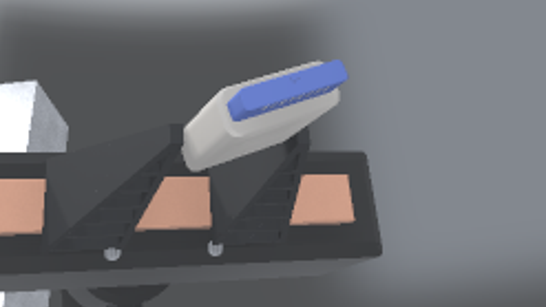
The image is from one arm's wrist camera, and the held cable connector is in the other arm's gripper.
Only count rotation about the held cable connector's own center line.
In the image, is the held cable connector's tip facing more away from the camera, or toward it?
Toward

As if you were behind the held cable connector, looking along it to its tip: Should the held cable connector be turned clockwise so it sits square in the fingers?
No

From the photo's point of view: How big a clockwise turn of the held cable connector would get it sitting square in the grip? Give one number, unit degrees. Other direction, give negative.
17

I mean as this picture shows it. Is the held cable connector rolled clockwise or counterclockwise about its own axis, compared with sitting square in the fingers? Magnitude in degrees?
Counterclockwise, 17 deg
